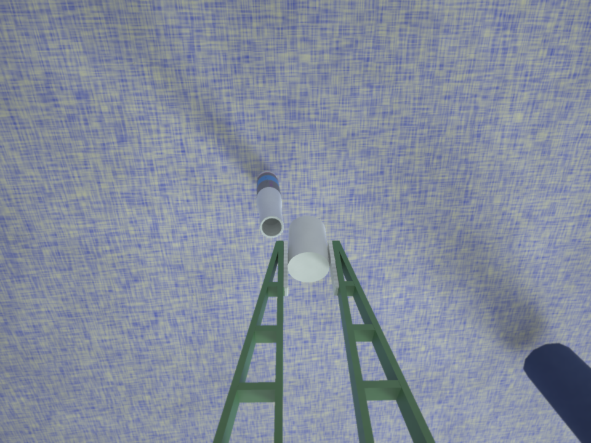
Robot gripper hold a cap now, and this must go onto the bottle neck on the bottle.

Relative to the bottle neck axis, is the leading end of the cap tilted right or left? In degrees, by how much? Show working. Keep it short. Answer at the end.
Leading end at [306, 230]
20 mm back along its center line: [308, 257]
If it were straight, that would be at [312, 248]
The difference has a component of 5.9 px left
At about 2.19 px/mm, that's 5.9 / 2.19 = 2.7 mm
Its back end leans asin(2.7 / 20) = 8° that way, so its leading end points right
So: 8° right
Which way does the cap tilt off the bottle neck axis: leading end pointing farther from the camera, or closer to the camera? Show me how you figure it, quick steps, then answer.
If it were straight, the cap would be seen about 26° from end-on
It's seen about 38° from end-on
Its back end leans 38 - 26 = 12° farther from the camera, so its leading end points closer to the camera
So: closer
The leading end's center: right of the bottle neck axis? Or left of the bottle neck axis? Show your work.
Leading end at [306, 230], bottle neck at [271, 227]
Gap along the axis ≈ 8.5 mm
Pushed straight on, it lands at [304, 223]
Its miss has a component of 33.0 px right
Scale that way ≈ 1.9 px/mm
Offset = 33.0 / 1.9 = 17.4 mm
So: right
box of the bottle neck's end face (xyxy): [259, 216, 283, 238]
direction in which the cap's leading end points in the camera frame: [0.00, -0.60, 0.80]
